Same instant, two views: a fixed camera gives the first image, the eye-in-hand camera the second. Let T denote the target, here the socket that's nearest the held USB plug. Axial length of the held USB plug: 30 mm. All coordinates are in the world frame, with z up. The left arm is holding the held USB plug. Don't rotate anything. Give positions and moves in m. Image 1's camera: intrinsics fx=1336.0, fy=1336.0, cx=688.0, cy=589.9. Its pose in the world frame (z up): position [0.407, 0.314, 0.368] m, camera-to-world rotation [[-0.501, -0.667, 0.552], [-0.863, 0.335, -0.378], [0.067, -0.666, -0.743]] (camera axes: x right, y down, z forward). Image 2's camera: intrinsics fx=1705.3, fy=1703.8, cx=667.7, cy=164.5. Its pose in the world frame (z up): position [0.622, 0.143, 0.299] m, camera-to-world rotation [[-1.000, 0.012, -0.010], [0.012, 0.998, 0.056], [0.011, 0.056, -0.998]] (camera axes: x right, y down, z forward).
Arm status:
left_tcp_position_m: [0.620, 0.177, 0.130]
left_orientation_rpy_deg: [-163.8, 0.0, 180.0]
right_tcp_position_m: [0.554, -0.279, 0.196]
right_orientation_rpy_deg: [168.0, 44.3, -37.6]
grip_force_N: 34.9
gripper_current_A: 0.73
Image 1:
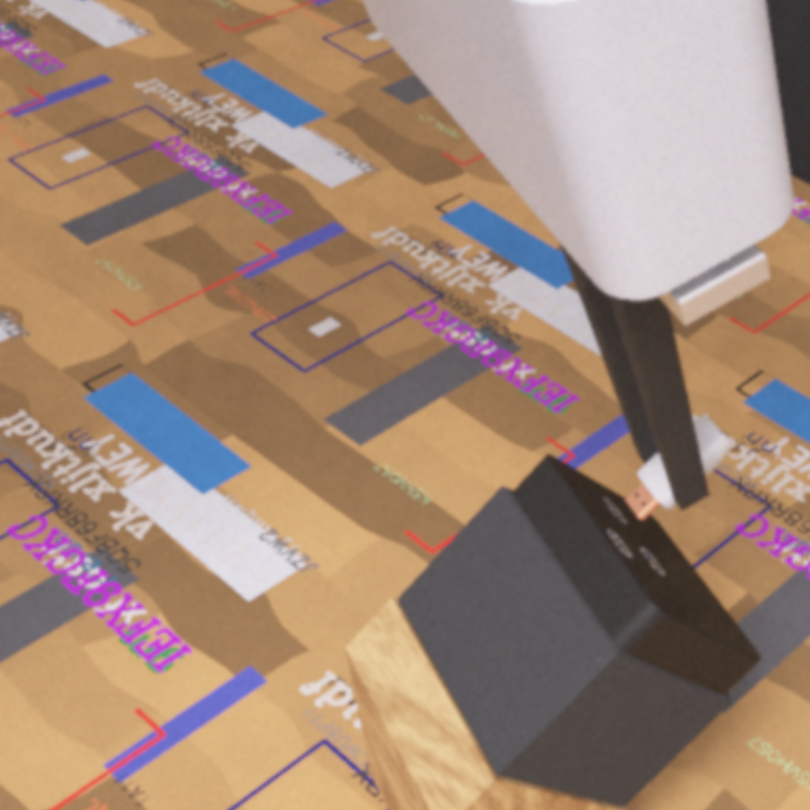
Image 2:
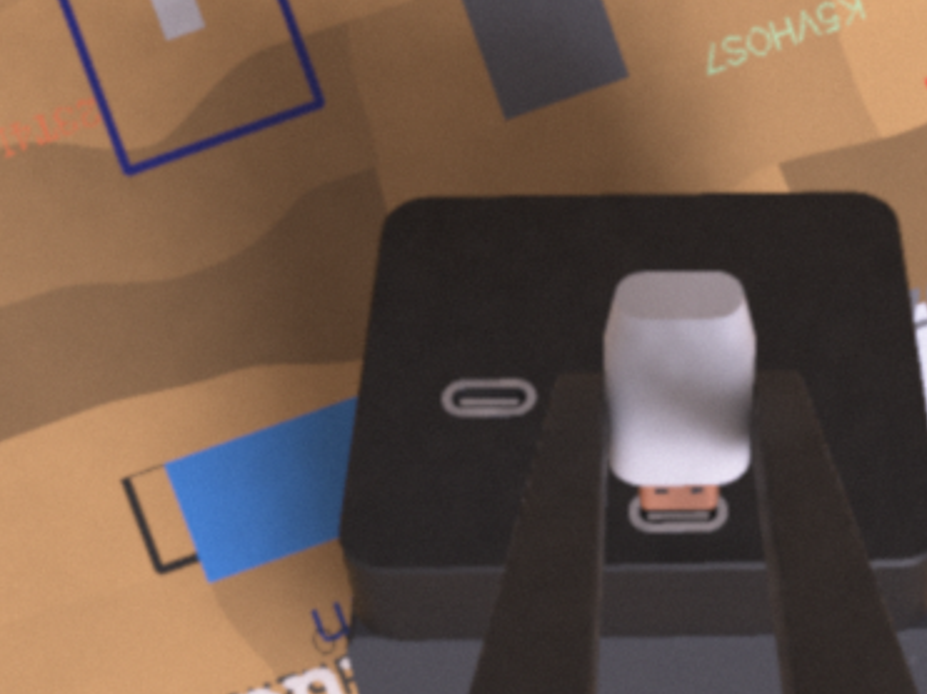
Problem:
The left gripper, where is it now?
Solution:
[0.620, 0.177, 0.130]
